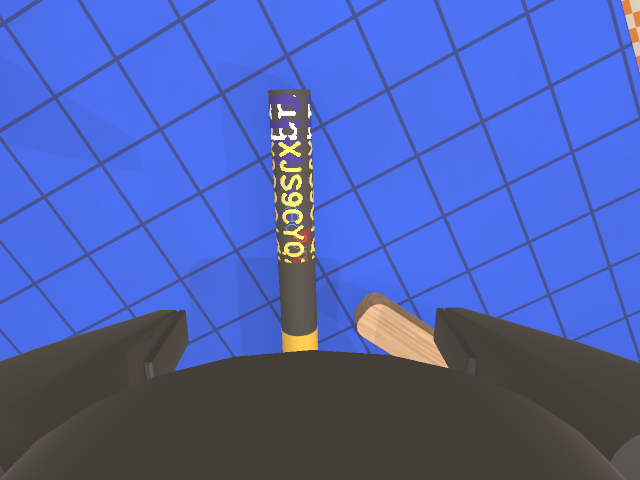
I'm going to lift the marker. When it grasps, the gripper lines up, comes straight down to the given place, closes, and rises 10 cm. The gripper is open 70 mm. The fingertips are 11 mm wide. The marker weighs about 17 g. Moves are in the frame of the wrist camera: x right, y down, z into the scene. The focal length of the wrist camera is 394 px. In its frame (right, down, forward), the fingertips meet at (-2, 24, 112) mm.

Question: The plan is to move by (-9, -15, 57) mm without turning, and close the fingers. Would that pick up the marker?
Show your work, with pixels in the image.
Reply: Open fingertips: (212, 262) and (376, 261)
Their height above the table: 8 mm
Way in: clear.
The fingers overlap it by 8 mm from their tips.
Width at the pads: 15 mm
Once gripped, the pads press on it about 5° from head-on.
Weight: about 17 g
Center of mass: (296, 265), 2 mm horizontally from the middle of where it's gripped
The pads can hold that.
Answer: Yes.

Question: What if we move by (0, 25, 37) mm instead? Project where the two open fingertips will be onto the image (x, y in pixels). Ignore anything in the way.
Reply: (221, 372) and (405, 369)
